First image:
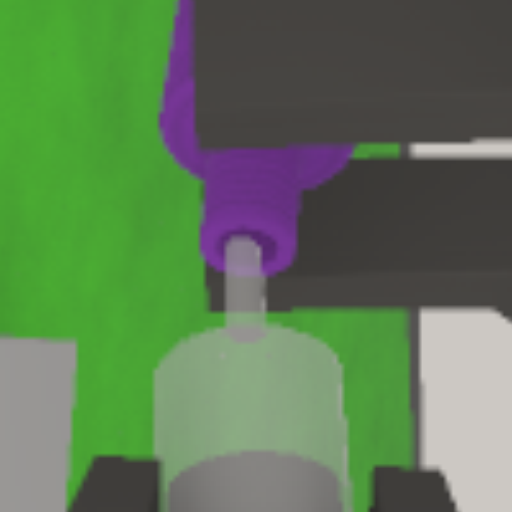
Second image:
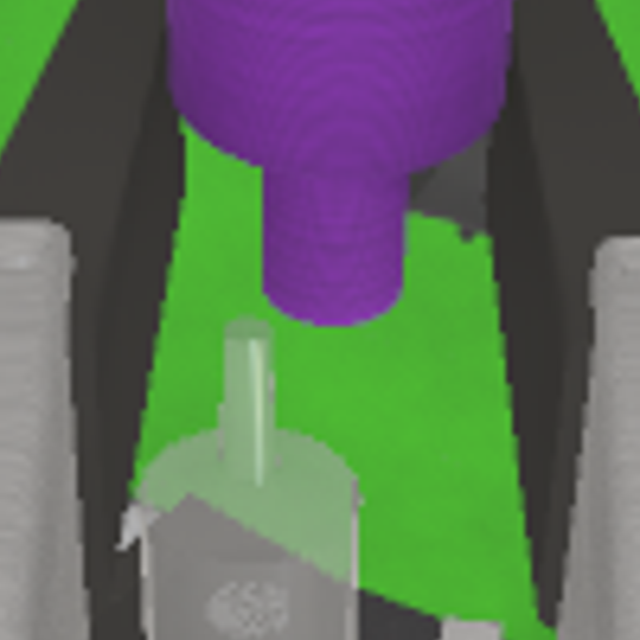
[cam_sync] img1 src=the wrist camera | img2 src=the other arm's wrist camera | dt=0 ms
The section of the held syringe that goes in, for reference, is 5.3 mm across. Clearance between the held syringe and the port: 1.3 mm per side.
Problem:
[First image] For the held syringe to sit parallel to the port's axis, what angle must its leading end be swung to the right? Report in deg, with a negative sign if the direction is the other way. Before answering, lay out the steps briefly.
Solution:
Leading end at [242, 248]
30 mm back along its center line: [252, 465]
If it were straight, that would be at [221, 465]
The difference has a component of 31.1 px to the right
At about 9.17 px/mm, that's 31.1 / 9.17 = 3.4 mm
Its tail end leans asin(3.4 / 30) = 7° that way, so its leading end points to the left
=> 7

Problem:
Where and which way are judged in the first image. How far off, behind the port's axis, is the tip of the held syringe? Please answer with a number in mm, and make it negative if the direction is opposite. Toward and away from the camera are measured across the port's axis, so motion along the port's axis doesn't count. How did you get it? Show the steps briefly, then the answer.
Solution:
The first image: leading end at [242, 248], port at [246, 248]
The second image: leading end at [248, 330], port at [332, 281]
Let g be the gap along the axis, d the offset away from the first image's camera, and s the offset to the right in the first image
s ≈ -0.6 mm
In the first image it looks 0.1 mm out along the axis: 0.79 g + 0.62 d = 0.1
In the second image it looks -7.3 mm across the axis (right is positive): 1.0 d + 0.08 s = -7.3
Solving: g = 5.8 mm, d = -7.3 mm
=> -7.3
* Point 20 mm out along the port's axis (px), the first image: [234, 379]
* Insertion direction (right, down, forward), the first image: [0.07, -0.90, 0.43]
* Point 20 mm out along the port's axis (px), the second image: [327, 447]
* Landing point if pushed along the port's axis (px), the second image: [247, 278]
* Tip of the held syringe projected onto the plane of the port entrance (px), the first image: [245, 211]
